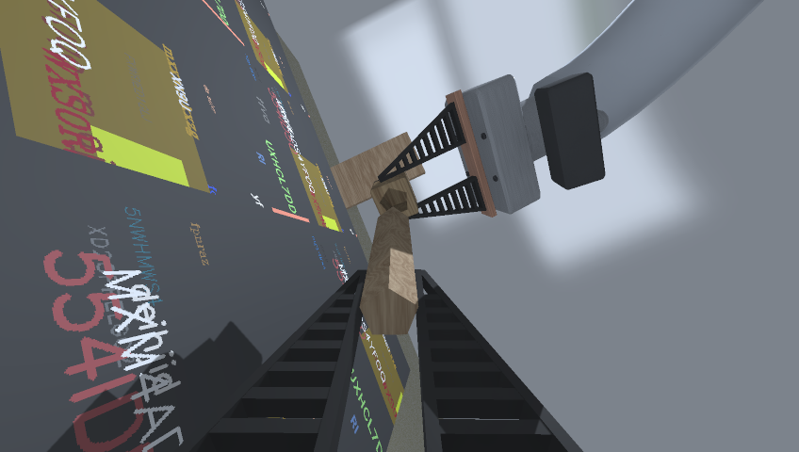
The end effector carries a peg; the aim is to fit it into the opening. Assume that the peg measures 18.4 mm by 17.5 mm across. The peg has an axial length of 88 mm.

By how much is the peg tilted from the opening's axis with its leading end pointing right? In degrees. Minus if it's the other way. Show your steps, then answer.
Leading end at [393, 221]
50 mm back along its center line: [391, 259]
If it were straight, that would be at [389, 263]
The difference has a component of 1.5 px right
At about 2.27 px/mm, that's 1.5 / 2.27 = 0.7 mm
Its back end leans asin(0.7 / 50) = 1° that way, so its leading end points left
Answer: -1
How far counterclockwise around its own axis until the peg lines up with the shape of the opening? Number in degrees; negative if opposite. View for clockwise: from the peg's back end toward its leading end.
21
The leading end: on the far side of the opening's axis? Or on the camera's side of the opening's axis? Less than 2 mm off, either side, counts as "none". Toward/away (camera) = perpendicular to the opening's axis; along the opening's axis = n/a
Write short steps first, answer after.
Leading end at [393, 221], opening at [394, 202]
Gap along the axis ≈ 39.0 mm
Pushed straight in, it lands at [394, 202]
Its miss has a component of 0.1 px away from the camera
Scale that way ≈ 1.31 px/mm
Offset = 0.1 / 1.31 = 0.1 mm
Answer: none
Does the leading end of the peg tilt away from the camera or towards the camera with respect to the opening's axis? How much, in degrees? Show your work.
If it were straight, the peg would be seen about 22° from end-on
It's seen about 19° from end-on
Its back end leans 22 - 19 = 3° towards the camera, so its leading end points away from the camera
Answer: 3 degrees away
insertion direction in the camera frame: [0.01, -0.38, 0.92]
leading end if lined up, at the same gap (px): [392, 221]
